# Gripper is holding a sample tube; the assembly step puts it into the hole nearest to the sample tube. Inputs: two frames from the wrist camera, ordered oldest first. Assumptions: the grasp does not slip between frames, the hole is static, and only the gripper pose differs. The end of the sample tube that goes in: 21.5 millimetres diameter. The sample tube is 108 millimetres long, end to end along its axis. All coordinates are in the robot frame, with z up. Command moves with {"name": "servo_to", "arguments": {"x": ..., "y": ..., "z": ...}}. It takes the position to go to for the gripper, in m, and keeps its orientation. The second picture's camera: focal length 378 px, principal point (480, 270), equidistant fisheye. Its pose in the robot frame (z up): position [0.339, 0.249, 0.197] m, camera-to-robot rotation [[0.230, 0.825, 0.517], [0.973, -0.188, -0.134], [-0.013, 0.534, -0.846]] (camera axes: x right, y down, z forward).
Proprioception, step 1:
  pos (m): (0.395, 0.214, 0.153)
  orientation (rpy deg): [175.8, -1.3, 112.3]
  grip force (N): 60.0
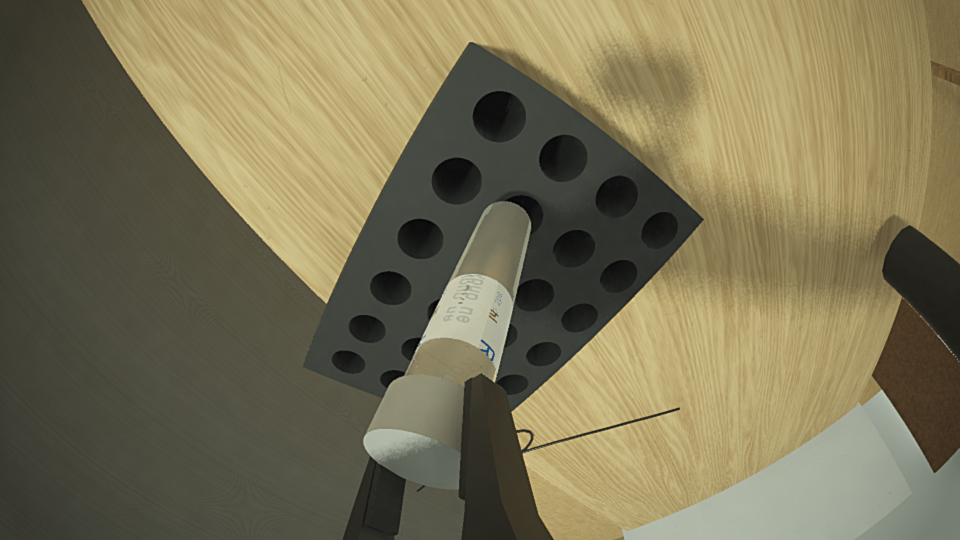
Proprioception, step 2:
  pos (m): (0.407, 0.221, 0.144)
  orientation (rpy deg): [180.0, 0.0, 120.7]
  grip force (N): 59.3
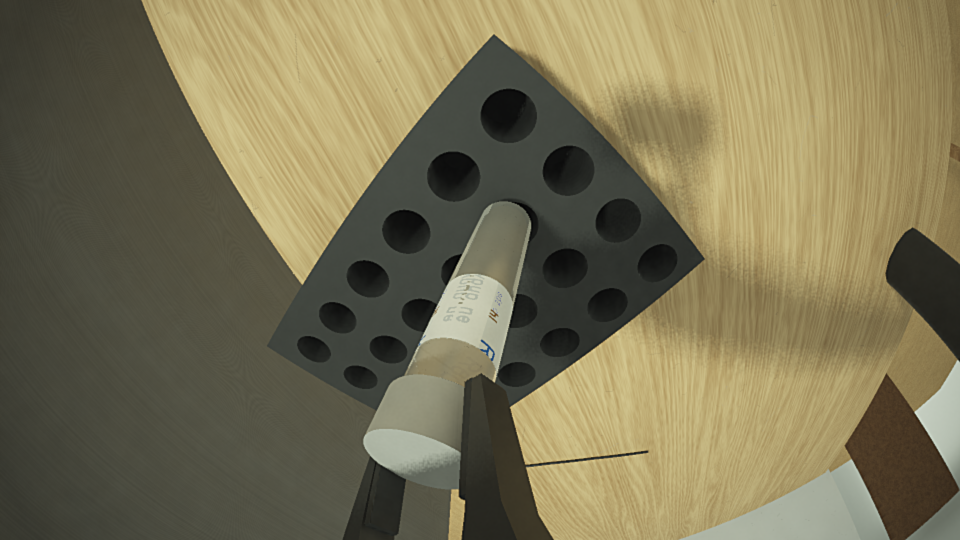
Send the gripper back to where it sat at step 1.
{"name": "servo_to", "arguments": {"x": 0.395, "y": 0.214, "z": 0.153}}

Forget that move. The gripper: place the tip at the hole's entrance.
{"name": "servo_to", "arguments": {"x": 0.411, "y": 0.224, "z": 0.139}}

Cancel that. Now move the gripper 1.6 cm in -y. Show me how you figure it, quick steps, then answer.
Now at (0.407, 0.221, 0.144)
Move by (0.000, -0.016, 0.000)
x: 0.407 + 0.000 = 0.407
y: 0.221 - 0.016 = 0.205
z: 0.144 + 0.000 = 0.144
Final answer: {"name": "servo_to", "arguments": {"x": 0.407, "y": 0.205, "z": 0.144}}
